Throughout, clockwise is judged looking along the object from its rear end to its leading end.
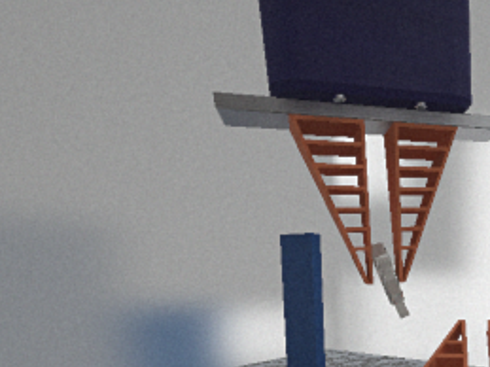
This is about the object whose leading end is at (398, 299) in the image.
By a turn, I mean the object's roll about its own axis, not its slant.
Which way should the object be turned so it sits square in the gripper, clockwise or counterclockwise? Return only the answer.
counterclockwise
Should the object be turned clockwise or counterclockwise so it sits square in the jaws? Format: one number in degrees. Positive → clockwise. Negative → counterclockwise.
-20
